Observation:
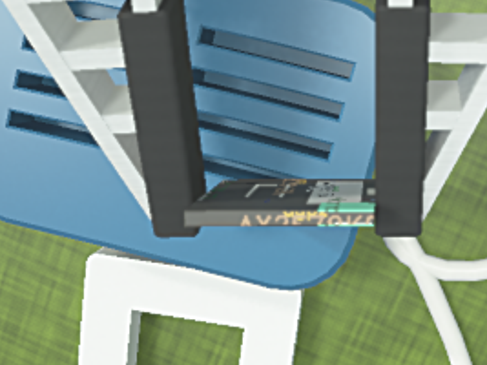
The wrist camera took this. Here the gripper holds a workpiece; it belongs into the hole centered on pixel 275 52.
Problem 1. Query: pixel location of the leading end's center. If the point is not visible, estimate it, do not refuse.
[299, 185]
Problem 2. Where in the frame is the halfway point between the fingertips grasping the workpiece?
[288, 215]
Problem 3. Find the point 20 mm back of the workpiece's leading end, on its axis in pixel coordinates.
[287, 203]
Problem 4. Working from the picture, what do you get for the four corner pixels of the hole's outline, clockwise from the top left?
[202, 27], [353, 64], [349, 79], [198, 42]
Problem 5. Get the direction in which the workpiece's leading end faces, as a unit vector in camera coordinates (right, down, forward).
[0.00, -0.32, 0.95]
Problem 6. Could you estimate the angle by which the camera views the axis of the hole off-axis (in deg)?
6°
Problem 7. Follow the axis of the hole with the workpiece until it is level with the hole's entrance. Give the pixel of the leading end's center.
[299, 185]
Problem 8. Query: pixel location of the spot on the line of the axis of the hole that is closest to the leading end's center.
[275, 52]
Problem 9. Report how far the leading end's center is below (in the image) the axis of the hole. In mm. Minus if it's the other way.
21
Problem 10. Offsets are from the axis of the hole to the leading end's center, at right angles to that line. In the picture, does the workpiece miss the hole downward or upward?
It misses downward in the picture.
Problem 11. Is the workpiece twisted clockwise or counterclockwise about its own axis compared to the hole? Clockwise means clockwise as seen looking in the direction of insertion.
Counterclockwise
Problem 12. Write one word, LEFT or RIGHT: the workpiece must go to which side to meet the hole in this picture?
LEFT
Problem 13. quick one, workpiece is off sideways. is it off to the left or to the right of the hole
to the right
